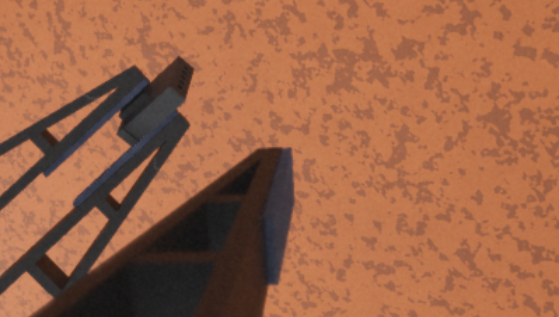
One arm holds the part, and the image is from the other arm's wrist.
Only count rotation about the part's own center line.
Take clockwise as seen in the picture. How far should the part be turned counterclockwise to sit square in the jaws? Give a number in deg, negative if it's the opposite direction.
-14
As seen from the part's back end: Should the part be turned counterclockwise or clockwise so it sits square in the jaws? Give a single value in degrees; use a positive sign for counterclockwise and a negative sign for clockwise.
14
